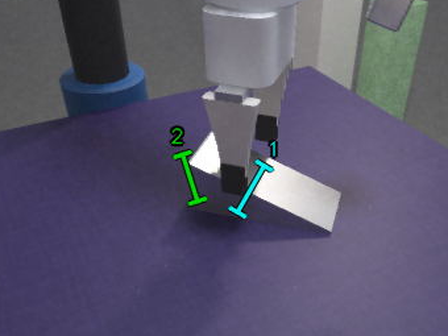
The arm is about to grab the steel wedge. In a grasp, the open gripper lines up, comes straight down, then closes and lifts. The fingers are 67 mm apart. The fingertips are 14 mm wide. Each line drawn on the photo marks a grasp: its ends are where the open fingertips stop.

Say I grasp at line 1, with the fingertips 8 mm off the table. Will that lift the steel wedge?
Yes.
